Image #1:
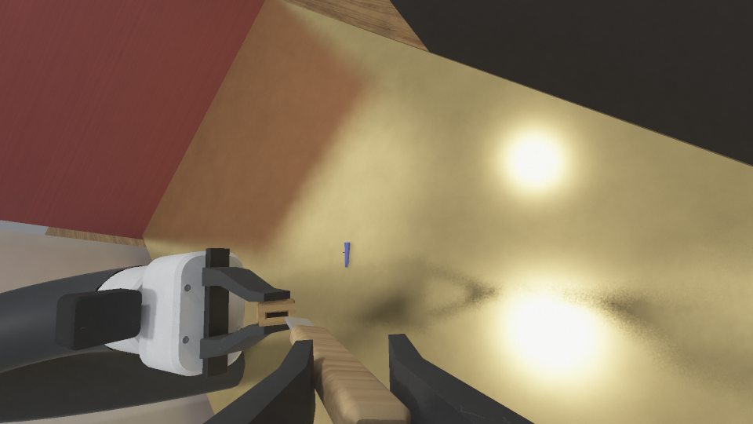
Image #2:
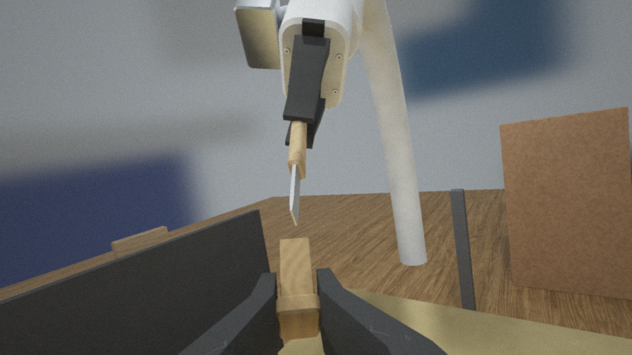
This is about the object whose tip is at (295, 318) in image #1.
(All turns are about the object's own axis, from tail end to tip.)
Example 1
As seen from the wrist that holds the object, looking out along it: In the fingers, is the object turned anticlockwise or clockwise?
clockwise

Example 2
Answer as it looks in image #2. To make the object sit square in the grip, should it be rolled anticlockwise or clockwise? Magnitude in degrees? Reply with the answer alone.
clockwise, 12.6 degrees

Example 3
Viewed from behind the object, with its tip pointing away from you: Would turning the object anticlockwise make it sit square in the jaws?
yes
